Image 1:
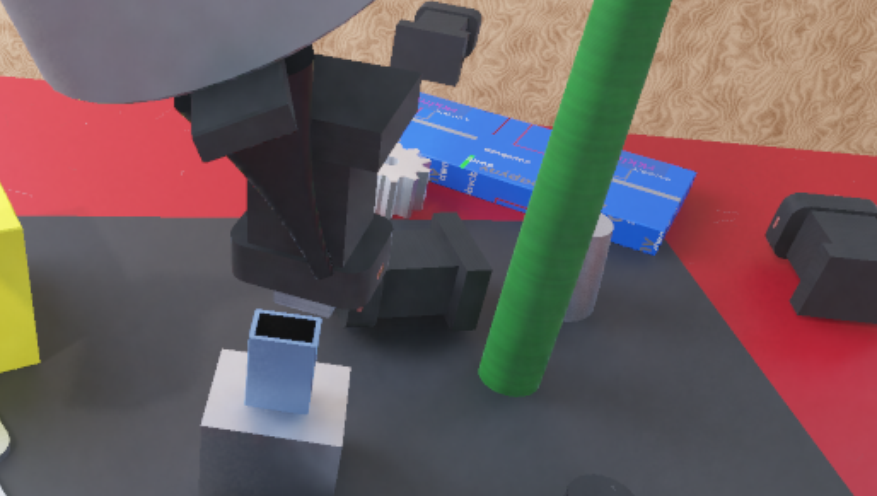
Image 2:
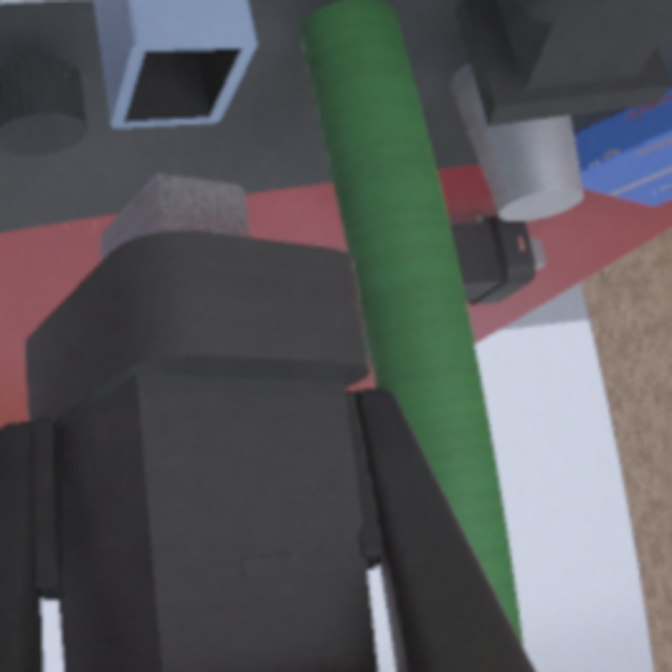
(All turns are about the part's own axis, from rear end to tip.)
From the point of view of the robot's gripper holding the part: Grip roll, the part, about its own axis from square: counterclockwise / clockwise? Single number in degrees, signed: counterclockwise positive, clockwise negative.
-28.0
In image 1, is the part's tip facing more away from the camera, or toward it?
Away
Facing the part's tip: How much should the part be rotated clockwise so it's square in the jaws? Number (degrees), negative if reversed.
+28.0
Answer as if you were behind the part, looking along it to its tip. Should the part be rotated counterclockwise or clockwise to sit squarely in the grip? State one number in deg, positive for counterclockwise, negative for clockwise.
+28.0
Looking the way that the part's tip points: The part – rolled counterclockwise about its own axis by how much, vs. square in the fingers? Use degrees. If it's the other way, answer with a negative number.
-28.0
